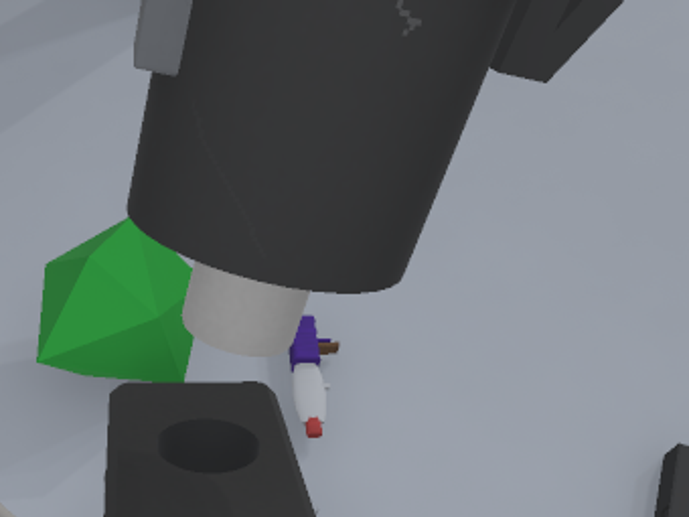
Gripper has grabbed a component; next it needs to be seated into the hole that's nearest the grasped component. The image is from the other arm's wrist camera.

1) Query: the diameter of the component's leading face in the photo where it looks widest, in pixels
108 px

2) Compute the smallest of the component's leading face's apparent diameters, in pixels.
42 px

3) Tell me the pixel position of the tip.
(235, 331)

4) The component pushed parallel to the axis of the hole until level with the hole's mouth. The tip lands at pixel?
(226, 450)

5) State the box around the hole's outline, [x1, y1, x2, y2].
[155, 419, 260, 473]

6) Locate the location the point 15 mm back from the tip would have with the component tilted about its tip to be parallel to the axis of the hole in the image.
(247, 174)

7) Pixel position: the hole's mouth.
(207, 444)

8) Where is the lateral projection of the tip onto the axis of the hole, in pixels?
(214, 326)

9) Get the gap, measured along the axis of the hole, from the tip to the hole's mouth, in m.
0.0141 m

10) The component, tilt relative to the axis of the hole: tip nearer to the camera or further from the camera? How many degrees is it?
0 degrees

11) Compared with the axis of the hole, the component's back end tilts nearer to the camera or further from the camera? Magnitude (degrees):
0 degrees

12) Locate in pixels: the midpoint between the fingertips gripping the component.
(311, 26)

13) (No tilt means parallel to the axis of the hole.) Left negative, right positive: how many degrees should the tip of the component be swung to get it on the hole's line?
11°

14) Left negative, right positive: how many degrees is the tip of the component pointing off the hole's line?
-11°
